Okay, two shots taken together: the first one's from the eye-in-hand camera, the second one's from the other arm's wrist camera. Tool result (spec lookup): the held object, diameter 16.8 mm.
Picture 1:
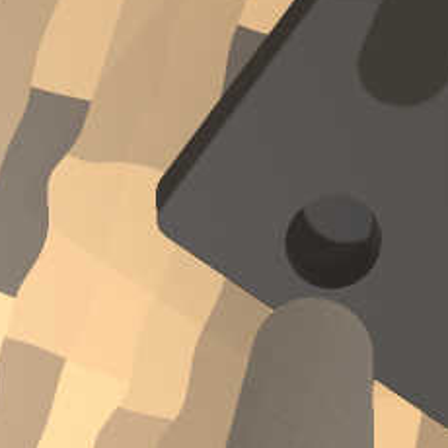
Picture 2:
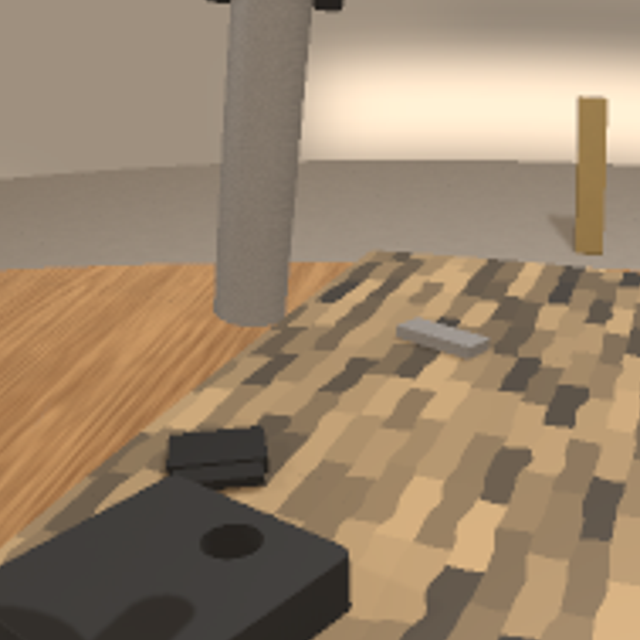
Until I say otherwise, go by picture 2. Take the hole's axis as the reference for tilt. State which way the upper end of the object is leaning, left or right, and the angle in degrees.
Right, 8 degrees
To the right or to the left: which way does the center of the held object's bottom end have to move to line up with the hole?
left
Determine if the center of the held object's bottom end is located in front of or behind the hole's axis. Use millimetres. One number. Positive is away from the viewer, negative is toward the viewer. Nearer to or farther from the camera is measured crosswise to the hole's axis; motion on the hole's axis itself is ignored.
-7.6
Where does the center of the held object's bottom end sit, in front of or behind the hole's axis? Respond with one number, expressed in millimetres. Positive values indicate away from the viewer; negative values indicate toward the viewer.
-7.6
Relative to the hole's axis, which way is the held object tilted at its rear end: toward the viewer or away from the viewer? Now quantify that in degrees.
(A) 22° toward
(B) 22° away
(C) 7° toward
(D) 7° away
C
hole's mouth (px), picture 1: [333, 241]
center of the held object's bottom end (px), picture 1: [312, 358]
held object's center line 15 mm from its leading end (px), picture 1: [307, 394]
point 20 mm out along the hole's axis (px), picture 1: [348, 278]
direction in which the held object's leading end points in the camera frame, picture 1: [0.01, -0.01, 1.00]
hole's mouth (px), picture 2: [231, 541]
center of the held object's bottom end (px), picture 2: [249, 311]
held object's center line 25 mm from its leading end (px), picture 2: [256, 209]
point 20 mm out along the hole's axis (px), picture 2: [224, 476]
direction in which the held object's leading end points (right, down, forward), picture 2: [-0.09, 0.83, 0.55]
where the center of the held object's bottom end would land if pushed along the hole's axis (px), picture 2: [270, 552]
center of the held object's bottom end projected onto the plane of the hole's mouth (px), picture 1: [271, 214]
